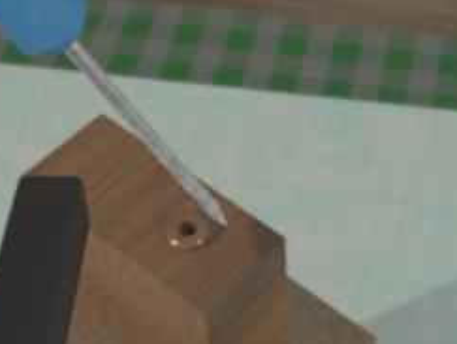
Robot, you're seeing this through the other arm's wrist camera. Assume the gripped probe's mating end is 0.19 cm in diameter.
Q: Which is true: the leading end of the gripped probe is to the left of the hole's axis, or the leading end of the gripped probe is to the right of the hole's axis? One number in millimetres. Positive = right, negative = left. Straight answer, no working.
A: 5.1

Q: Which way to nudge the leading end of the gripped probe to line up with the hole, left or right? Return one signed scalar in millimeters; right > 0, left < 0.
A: -5.1

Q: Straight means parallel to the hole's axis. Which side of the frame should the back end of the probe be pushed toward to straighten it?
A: Right

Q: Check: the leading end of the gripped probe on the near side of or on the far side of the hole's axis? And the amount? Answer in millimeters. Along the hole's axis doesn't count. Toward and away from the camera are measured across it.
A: near side, 6.9 mm

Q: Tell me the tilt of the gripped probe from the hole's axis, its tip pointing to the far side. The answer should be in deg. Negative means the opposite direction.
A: -12

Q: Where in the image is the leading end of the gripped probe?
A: [225, 225]

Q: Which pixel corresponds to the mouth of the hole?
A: [187, 228]

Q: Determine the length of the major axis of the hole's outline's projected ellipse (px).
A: 20 px

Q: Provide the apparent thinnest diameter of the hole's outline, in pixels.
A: 16 px

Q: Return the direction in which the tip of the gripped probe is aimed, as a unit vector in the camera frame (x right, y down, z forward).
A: [0.49, 0.67, 0.56]

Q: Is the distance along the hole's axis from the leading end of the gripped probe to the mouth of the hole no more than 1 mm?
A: no

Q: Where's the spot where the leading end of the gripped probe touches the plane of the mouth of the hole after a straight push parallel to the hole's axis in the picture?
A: [229, 264]
